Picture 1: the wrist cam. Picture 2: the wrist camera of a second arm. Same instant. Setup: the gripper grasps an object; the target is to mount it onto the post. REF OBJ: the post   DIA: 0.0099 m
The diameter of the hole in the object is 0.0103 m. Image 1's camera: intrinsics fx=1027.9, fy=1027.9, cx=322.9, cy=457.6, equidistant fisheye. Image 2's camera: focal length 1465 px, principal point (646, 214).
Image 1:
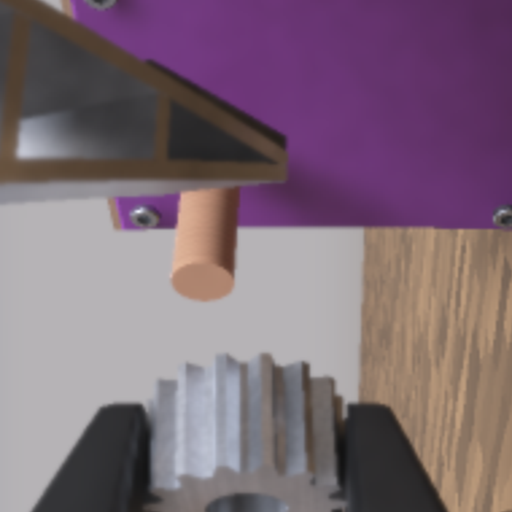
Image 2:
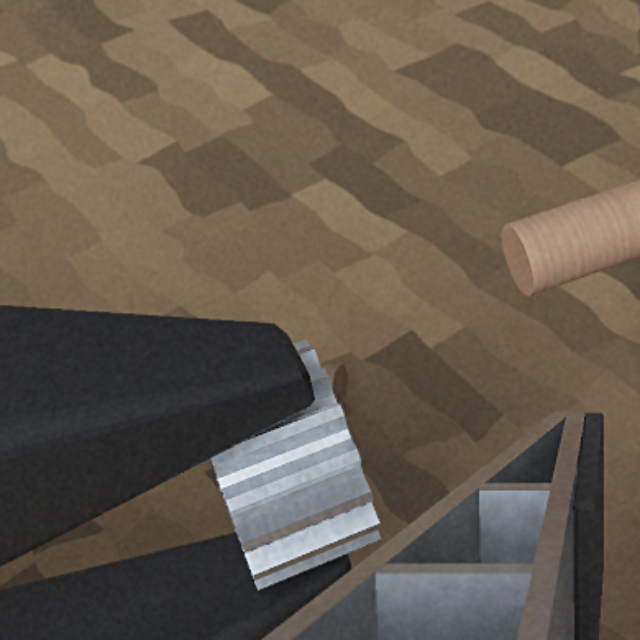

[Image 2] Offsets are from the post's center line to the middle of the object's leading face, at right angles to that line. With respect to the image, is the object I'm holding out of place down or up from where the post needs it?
down

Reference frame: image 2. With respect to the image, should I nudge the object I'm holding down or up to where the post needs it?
up

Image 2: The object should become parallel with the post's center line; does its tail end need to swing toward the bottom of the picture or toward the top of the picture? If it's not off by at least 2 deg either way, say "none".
none

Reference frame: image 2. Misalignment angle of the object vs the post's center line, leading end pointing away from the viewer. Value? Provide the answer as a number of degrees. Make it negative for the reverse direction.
-3.1

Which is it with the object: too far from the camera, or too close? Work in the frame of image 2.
Too close to the camera, 2.8 mm.

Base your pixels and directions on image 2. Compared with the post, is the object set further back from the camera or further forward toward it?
Further forward
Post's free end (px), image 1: (202, 282)
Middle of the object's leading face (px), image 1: (244, 404)
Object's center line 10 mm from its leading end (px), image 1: (245, 474)
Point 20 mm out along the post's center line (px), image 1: (193, 391)
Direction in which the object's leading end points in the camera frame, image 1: [-0.05, -0.90, 0.44]
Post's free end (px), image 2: (517, 260)
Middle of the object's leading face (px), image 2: (342, 439)
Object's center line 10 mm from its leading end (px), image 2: (261, 470)
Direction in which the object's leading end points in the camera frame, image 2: [0.89, -0.32, 0.33]
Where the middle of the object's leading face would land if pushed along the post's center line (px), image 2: (558, 358)
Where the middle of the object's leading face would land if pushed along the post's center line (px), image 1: (253, 235)
